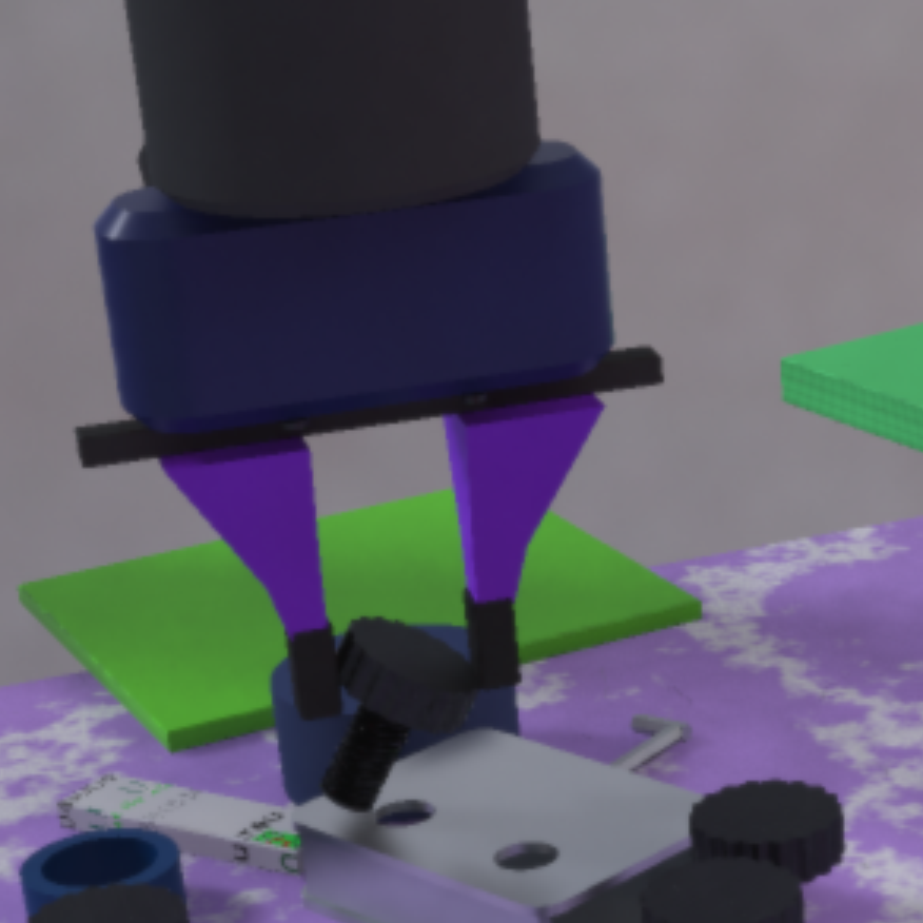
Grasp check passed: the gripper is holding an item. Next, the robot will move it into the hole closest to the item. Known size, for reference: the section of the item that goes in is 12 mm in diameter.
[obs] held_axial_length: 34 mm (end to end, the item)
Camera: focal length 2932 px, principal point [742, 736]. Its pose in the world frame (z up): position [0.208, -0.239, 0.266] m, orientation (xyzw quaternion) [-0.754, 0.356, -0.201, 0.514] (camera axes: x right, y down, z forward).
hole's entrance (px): [404, 813]
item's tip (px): [345, 797]
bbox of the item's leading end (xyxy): [319, 781, 371, 813]
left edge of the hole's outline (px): [372, 817]
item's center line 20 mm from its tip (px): [386, 714]
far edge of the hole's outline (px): [402, 800]
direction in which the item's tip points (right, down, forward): [-0.45, 0.83, 0.33]
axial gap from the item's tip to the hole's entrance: 3.9 mm
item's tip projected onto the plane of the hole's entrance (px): [347, 814]
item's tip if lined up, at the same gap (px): [402, 795]
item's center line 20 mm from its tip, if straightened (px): [333, 705]
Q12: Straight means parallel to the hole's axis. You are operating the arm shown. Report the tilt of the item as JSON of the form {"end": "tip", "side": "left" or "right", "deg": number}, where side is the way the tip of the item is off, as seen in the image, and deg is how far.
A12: {"end": "tip", "side": "left", "deg": 30}
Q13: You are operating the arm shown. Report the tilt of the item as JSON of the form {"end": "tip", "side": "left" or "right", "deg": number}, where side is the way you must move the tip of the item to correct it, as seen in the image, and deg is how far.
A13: {"end": "tip", "side": "right", "deg": 30}
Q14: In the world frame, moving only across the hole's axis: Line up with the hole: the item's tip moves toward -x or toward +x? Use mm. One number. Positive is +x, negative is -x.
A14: 7.1
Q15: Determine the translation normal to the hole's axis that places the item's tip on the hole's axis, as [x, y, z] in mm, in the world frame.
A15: [7.1, -9.2, 0.0]
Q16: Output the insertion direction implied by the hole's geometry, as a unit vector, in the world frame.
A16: [0.00, 0.00, -1.00]
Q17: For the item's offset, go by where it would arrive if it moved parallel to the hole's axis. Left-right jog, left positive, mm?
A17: -11.2 mm
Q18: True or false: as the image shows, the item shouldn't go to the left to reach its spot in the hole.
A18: True
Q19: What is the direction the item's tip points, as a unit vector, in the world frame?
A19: [-0.36, 0.36, -0.86]
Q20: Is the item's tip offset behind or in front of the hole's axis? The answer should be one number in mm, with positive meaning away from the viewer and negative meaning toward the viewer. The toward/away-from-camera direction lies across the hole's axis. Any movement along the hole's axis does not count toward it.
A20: 2.7
